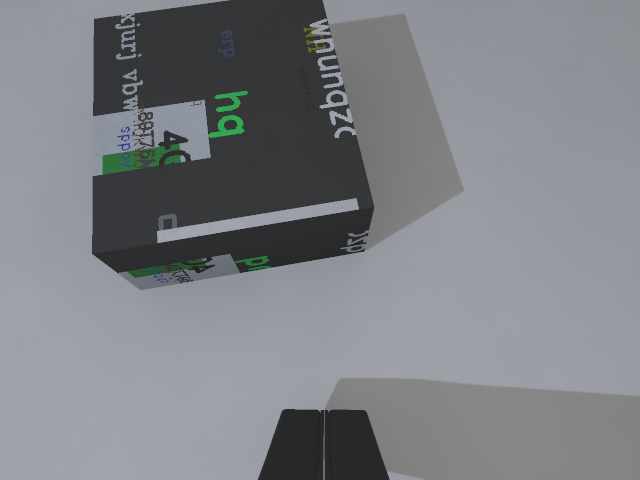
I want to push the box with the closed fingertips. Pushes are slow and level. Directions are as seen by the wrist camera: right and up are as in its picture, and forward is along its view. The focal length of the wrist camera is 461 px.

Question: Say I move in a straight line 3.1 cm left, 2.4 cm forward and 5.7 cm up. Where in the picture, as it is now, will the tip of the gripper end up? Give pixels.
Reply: [221, 217]

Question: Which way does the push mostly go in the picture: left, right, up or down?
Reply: up

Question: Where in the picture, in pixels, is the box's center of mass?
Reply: [231, 137]

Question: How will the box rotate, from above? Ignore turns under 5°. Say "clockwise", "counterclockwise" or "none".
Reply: clockwise
